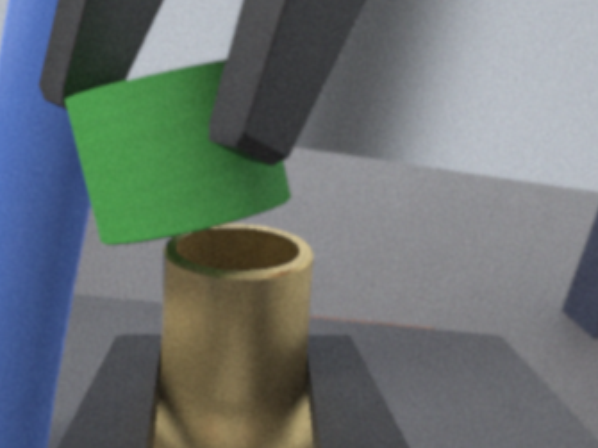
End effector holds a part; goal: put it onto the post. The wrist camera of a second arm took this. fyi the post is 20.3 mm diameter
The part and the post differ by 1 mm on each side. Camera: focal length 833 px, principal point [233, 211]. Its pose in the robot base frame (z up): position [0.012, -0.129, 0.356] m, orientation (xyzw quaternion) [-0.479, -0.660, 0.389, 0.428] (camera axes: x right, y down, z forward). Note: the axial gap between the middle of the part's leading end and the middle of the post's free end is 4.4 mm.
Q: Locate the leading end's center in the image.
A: [196, 219]

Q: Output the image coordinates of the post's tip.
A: [238, 247]

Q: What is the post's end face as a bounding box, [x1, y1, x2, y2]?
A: [166, 224, 310, 275]

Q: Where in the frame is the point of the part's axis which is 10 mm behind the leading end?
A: [179, 144]

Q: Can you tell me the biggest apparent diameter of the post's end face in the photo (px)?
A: 145

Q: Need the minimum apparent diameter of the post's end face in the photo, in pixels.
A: 51

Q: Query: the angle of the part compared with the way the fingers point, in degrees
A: 33.9

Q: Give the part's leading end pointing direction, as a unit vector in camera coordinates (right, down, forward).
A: [0.22, 0.97, 0.11]

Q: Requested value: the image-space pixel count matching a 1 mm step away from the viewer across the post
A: 2.6

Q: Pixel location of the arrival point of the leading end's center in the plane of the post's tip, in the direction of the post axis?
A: [196, 251]

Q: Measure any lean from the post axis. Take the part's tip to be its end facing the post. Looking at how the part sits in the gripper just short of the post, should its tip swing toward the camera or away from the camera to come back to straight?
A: Its tip should swing 11.7° away from the camera.

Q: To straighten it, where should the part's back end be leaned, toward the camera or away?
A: It should be leaned toward the camera.

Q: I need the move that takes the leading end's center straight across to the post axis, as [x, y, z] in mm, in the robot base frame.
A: [-2.8, 5.1, 0.8]

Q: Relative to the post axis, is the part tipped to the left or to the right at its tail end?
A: Left

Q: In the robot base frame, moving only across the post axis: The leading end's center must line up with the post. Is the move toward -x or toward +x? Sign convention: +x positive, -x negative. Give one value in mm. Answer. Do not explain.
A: -3

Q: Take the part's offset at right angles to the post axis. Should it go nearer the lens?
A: No

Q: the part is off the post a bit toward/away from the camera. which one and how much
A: toward, 2 mm

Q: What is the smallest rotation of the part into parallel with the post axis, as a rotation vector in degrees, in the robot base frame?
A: [-17, 8, 1]

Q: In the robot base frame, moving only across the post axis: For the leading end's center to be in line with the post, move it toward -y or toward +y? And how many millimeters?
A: 5 mm +y

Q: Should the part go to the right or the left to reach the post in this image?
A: The right

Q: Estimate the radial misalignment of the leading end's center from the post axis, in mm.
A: 6
